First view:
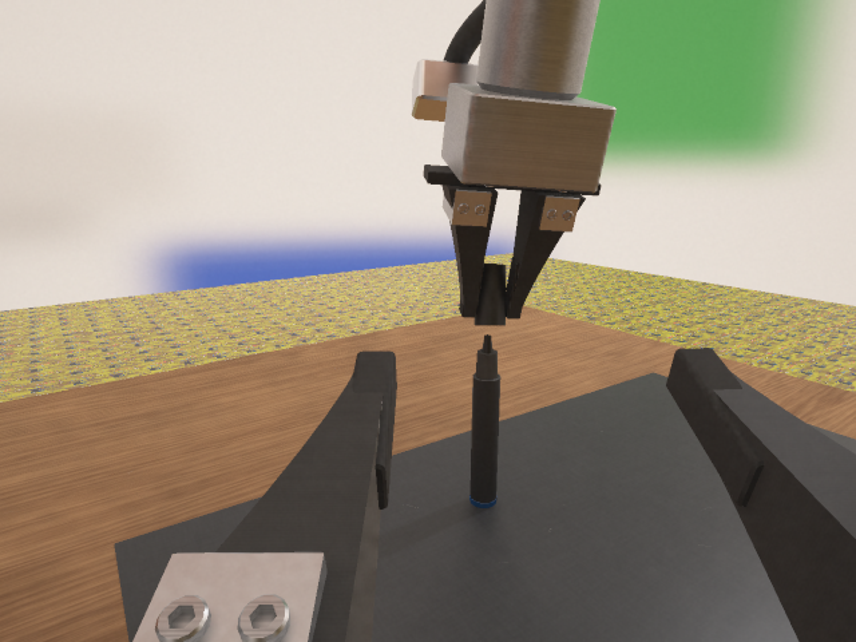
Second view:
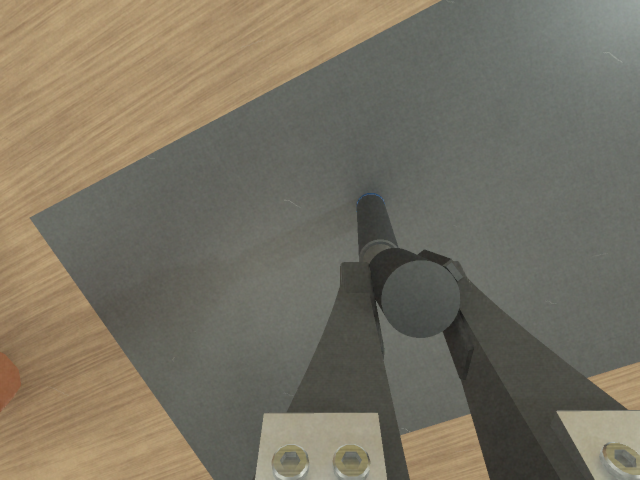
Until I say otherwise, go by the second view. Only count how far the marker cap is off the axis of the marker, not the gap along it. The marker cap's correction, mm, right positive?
-4 mm
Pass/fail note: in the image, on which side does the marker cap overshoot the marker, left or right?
Right
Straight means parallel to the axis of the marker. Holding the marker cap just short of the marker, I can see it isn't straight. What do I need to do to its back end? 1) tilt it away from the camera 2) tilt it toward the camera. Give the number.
1
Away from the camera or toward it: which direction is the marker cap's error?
Toward the camera.
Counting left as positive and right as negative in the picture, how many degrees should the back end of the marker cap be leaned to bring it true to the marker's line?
7°
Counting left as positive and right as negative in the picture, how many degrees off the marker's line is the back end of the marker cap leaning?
-7°
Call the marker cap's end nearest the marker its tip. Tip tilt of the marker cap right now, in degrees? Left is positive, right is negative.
+7°
